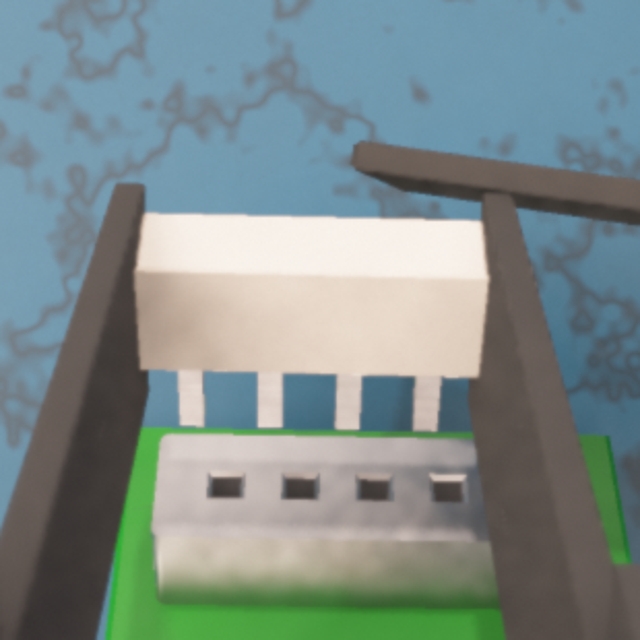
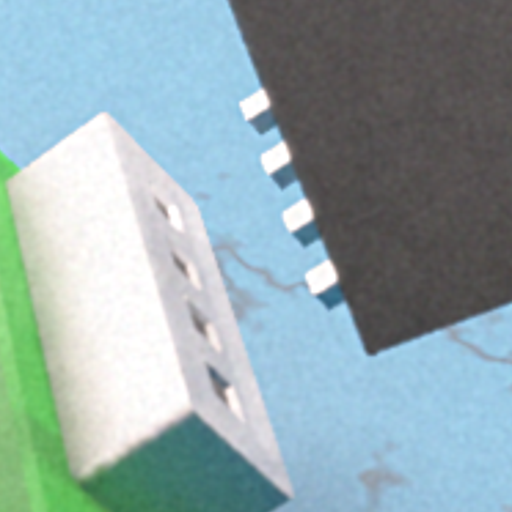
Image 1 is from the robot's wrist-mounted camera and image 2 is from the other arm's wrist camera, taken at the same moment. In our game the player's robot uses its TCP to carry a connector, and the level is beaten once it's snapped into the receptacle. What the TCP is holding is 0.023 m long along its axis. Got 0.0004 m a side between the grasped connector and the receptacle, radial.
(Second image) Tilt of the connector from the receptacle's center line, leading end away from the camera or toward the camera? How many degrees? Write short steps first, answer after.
If it were straight, the connector would be seen about 79° from end-on
It's seen about 81° from end-on
Its tail end leans 81 - 79 = 2° away from the camera, so its leading end points toward the camera
=> toward, 2°
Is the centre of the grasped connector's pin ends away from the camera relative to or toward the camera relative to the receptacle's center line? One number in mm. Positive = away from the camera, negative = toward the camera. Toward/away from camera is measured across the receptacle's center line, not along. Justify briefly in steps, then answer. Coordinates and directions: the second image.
The second image: leading end at [282, 201], receptacle at [193, 293]
The first image: leading end at [308, 420], receptacle at [337, 486]
Let g be the gap along the axis, d the offset away from the second image's camera, and s the offset downward in the second image
s ≈ -2.3 mm
In the second image it looks 10.4 mm out along the axis: 0.97 g + 0.25 d = 10.4
In the first image it looks -3.3 mm across the axis (right is positive): -0.79 d + 0.62 s = -3.3
Solving: g = 10.1 mm, d = 2.4 mm
=> 2.4
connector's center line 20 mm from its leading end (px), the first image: [311, 266]
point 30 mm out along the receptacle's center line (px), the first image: [346, 272]
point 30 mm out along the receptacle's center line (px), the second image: [499, 90]
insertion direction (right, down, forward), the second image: [-0.78, 0.54, 0.33]
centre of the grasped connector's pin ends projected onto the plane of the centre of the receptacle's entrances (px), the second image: [184, 267]
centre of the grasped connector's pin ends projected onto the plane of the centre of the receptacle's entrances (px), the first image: [307, 487]
